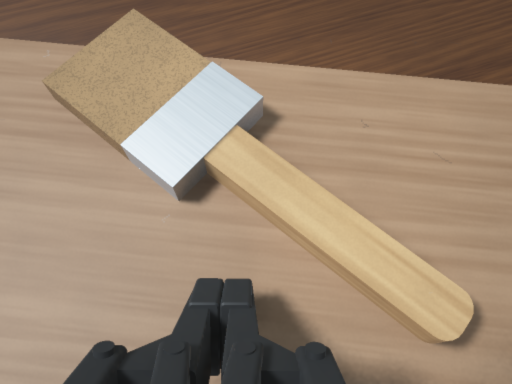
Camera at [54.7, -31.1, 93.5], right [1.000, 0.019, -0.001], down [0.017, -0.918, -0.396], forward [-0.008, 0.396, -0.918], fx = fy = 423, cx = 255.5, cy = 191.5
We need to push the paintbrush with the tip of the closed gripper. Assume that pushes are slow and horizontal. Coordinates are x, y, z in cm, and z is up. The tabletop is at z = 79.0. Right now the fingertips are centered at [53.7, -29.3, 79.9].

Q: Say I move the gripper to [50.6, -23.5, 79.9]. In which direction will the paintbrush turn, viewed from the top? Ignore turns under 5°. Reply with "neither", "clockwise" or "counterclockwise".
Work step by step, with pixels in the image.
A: The push goes from [224, 311] to [148, 147].
In the image, it goes mostly up.
The center of mass is at [215, 144]. Projected to the push's height, it's at [214, 140].
The push's line passes left of the center of mass.
Pushing up, left of the center of mass, turns it clockwise.
Answer: clockwise

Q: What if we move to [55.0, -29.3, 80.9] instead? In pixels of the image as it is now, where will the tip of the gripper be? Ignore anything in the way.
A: [269, 307]

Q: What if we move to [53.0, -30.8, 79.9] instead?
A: [197, 363]
